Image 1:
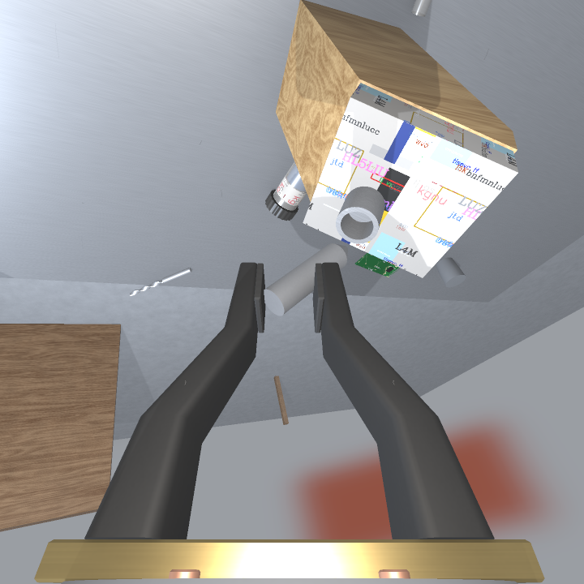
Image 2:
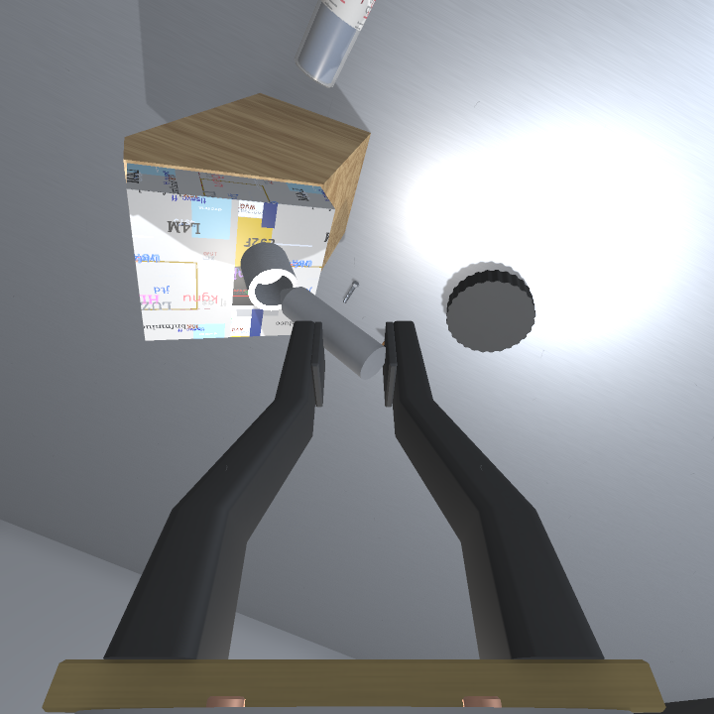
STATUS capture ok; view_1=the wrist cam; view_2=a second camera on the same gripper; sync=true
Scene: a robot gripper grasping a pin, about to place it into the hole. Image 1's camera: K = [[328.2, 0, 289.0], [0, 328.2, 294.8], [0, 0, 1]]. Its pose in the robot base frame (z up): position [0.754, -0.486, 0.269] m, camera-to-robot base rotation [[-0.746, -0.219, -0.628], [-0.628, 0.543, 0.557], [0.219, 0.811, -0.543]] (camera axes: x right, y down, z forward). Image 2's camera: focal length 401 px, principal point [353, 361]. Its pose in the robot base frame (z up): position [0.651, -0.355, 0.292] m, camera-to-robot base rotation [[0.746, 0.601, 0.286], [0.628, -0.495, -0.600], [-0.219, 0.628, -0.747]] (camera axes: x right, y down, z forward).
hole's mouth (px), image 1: [356, 226]
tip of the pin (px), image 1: [345, 248]
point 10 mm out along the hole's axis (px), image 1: [351, 240]
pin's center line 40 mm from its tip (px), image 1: [276, 300]
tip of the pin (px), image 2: [283, 292]
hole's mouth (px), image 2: [274, 290]
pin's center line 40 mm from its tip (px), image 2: [370, 360]
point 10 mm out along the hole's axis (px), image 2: [280, 308]
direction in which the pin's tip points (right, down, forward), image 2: [-0.69, -0.55, 0.46]
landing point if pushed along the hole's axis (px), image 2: [277, 276]
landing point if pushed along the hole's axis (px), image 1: [350, 236]
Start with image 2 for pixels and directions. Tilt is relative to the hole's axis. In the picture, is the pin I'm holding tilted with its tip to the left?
Yes
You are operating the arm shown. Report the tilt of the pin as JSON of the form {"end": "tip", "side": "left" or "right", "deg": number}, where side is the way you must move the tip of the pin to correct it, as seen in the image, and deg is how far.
{"end": "tip", "side": "right", "deg": 24}
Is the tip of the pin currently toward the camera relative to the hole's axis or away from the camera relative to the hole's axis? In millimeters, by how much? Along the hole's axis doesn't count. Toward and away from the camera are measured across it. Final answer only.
toward, 5.2 mm
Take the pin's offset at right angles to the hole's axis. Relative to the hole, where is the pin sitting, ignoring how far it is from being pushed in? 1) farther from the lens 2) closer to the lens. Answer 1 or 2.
2
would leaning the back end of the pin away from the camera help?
no
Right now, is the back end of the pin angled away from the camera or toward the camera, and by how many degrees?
Away from the camera, 4 degrees
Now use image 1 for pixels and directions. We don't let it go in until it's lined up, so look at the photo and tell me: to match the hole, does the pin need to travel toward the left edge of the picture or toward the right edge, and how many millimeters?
Toward the right edge, 1.0 mm
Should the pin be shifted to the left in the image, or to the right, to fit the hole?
It should be shifted to the right.
